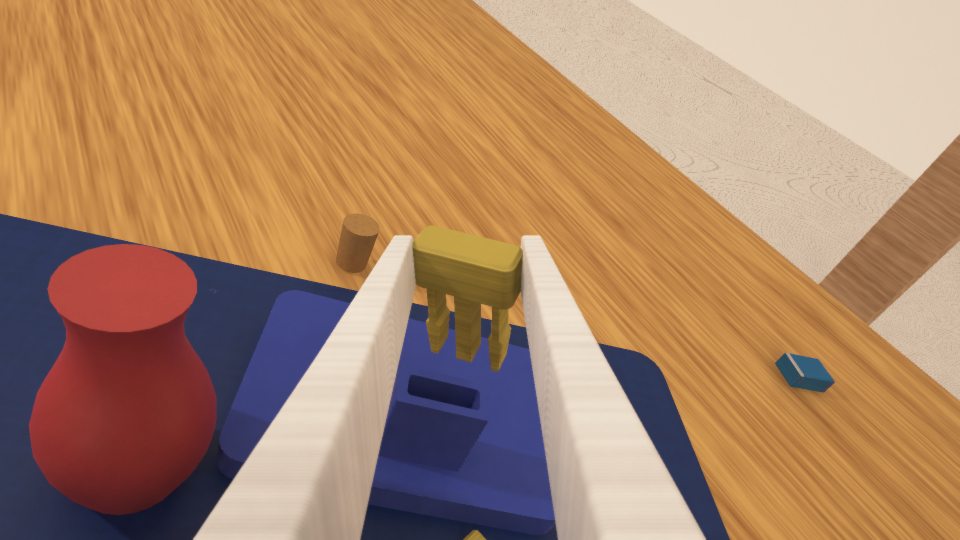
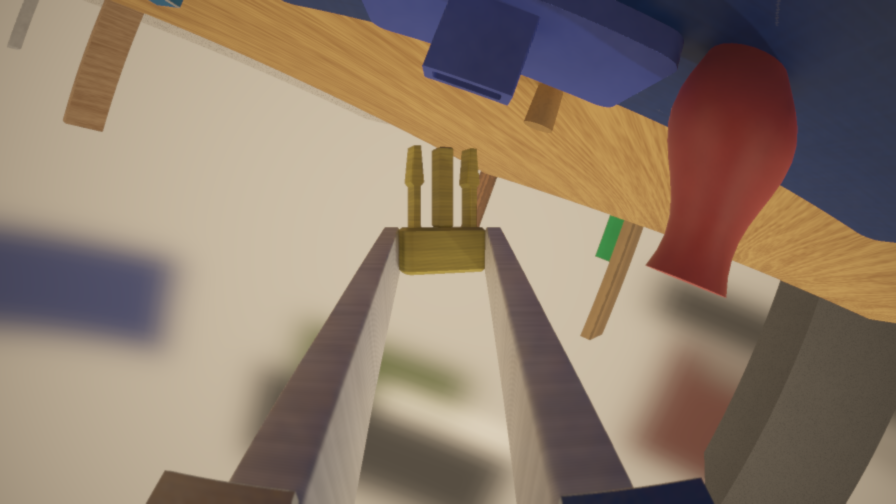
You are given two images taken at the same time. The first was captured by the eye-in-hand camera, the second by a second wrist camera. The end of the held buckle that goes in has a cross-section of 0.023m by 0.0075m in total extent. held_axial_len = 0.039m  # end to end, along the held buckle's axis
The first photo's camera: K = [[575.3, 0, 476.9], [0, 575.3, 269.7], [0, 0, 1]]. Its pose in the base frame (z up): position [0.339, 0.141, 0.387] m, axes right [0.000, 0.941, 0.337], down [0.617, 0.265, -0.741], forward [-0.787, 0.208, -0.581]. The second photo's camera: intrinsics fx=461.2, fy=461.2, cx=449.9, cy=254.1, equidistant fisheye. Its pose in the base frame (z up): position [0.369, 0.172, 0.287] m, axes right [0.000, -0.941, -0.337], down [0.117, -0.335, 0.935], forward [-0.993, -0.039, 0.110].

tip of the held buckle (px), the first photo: (468, 352)
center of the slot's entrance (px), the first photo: (444, 392)
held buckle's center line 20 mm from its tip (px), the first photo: (468, 301)
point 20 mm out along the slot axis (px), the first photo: (465, 350)
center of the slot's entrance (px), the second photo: (466, 85)
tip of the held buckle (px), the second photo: (442, 148)
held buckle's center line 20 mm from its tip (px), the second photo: (442, 211)
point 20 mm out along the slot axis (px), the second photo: (445, 142)
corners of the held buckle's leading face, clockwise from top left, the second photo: (407, 148), (414, 144), (477, 148), (467, 151)
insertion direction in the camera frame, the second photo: [0.34, -0.93, -0.11]
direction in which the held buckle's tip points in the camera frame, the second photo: [0.00, -1.00, -0.08]
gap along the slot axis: 22.5 mm
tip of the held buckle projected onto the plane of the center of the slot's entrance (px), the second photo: (466, 83)
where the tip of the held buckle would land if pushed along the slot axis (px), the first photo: (444, 400)
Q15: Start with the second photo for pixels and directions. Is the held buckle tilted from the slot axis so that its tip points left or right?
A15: left
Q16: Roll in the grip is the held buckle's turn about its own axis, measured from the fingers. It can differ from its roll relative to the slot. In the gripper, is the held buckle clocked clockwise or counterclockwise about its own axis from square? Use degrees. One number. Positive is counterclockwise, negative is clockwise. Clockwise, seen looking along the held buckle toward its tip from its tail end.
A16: -22
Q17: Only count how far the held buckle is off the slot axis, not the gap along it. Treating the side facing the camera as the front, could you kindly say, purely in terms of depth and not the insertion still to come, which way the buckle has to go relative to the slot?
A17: Toward the back
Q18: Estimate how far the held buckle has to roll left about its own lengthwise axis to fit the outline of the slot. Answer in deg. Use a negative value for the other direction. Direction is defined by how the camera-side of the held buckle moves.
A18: 21
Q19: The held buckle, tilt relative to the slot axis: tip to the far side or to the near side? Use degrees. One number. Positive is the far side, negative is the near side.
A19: 3
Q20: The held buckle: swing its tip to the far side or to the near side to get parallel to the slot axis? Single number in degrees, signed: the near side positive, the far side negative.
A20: 3
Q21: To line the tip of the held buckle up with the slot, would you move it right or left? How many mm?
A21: 0.4 mm right
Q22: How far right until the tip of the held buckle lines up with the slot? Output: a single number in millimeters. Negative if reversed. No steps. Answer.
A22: 0.4
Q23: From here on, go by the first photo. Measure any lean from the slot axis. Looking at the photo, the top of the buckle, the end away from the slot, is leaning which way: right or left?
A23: left
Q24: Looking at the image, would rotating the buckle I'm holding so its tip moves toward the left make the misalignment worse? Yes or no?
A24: No
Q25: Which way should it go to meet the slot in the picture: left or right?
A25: Left
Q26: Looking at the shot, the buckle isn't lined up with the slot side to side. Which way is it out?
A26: Right
